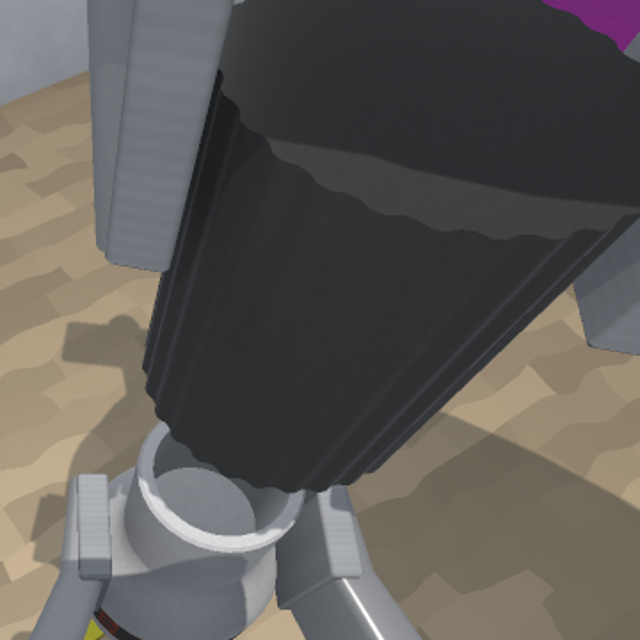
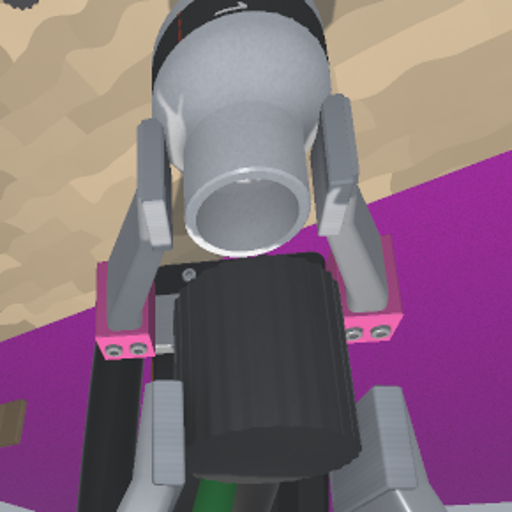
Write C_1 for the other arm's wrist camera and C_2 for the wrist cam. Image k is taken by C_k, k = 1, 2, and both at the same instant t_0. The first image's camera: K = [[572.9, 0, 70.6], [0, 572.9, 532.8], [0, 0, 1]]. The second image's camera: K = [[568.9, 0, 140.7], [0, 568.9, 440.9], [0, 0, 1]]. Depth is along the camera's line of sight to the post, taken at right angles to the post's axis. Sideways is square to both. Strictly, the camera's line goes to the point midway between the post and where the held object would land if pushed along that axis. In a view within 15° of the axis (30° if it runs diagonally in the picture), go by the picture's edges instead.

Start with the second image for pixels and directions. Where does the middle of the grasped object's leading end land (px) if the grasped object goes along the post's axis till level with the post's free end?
(247, 216)
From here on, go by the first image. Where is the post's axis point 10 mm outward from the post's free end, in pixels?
(242, 436)
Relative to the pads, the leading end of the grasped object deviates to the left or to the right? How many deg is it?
0 degrees
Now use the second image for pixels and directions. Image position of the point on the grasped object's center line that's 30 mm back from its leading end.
(265, 451)
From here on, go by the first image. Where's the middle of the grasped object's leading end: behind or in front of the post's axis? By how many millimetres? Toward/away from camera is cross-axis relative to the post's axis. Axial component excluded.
behind, 0.6 mm
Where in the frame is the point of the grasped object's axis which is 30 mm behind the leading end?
(429, 99)
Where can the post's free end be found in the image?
(222, 472)
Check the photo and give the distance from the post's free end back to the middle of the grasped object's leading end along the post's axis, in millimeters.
22.3 mm
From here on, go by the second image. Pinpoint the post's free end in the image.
(246, 218)
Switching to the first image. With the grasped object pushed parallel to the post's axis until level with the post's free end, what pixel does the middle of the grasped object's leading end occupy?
(223, 469)
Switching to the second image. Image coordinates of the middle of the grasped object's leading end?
(254, 307)
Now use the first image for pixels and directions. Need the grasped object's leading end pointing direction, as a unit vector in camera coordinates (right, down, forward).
[-0.04, 0.41, 0.91]
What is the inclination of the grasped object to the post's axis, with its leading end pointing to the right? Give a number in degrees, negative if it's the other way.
0
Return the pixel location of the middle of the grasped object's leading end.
(275, 375)
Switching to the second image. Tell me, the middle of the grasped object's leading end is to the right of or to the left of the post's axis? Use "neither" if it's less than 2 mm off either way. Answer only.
neither
